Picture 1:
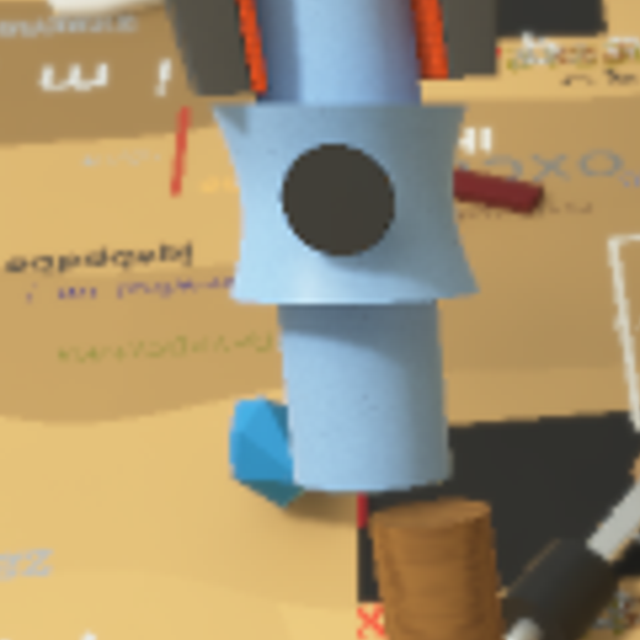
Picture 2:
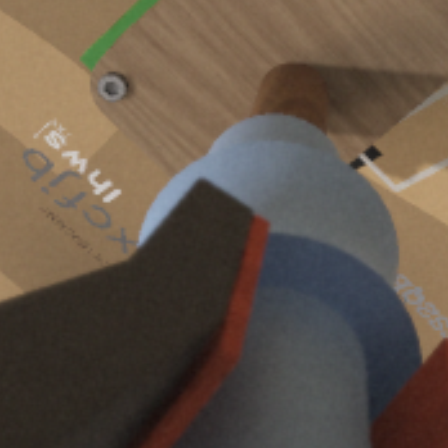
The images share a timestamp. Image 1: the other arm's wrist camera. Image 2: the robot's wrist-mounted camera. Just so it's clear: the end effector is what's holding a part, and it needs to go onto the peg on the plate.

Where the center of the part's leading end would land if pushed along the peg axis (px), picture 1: (377, 502)
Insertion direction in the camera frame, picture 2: [-0.02, -0.26, 0.97]
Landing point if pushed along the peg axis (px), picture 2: (275, 170)
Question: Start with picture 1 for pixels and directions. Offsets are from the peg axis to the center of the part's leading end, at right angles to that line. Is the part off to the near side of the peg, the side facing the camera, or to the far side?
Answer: far
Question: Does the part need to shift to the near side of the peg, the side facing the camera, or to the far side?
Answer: near
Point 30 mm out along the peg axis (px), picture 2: (242, 377)
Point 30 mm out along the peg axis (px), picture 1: (394, 242)
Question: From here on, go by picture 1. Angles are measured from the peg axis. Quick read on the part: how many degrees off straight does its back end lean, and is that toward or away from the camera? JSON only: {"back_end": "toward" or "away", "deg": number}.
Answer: {"back_end": "away", "deg": 2}
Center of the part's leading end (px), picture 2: (273, 179)
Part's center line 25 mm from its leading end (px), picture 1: (354, 258)
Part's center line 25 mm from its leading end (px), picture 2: (268, 280)
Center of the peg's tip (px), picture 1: (429, 513)
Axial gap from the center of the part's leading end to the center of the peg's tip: 3 mm
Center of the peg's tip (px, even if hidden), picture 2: (266, 241)
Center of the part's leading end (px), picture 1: (373, 478)
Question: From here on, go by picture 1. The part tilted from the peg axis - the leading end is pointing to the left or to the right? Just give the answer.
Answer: Left
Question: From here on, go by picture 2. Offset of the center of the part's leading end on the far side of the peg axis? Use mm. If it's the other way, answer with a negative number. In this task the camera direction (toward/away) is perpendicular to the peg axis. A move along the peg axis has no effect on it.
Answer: -10
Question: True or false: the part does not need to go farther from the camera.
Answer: False
